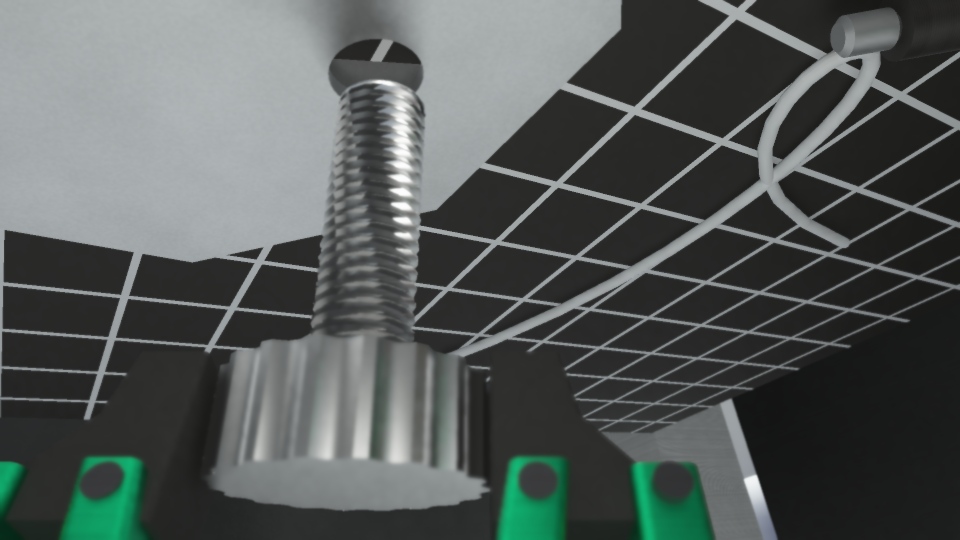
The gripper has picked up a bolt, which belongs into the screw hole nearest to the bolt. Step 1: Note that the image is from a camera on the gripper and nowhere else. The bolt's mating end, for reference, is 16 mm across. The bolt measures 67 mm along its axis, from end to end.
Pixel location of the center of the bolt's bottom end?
x=382, y=107
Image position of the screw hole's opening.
x=376, y=75
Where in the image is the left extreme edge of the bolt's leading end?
x=342, y=105
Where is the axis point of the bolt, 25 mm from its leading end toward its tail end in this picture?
x=372, y=225
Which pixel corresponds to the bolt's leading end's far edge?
x=384, y=133
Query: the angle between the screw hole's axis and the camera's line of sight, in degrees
45
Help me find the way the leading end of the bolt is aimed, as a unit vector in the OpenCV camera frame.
[0.00, -0.88, 0.47]
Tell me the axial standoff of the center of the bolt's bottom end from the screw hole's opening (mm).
3.9
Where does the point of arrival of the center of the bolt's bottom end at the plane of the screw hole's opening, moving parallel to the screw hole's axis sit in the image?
x=380, y=91
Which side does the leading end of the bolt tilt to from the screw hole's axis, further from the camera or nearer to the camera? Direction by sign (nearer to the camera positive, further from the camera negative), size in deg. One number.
1
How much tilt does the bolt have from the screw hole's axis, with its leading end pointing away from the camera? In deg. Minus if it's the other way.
-1
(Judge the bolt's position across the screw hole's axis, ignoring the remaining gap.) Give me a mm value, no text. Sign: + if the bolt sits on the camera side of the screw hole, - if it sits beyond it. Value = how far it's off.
-4.0
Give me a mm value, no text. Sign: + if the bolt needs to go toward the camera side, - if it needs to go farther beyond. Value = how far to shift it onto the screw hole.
4.0
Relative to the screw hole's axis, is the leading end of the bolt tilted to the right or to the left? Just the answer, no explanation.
Right
